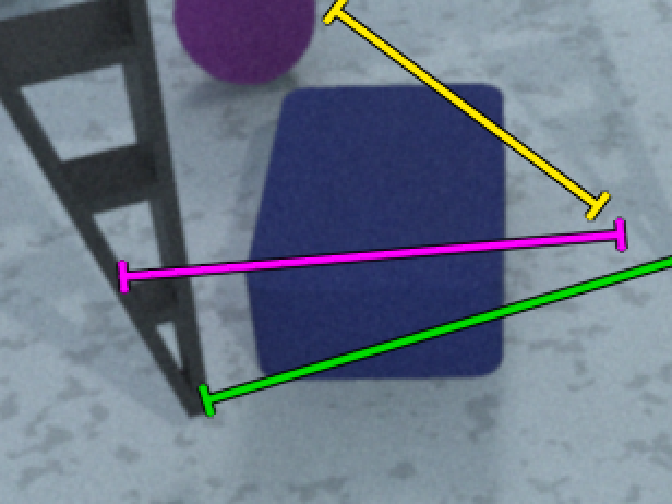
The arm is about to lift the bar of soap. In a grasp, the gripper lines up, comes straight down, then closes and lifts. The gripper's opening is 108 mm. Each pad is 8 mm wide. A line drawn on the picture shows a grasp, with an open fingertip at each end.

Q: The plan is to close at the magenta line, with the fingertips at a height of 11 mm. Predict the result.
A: It's held firmly, and lifts cleanly.
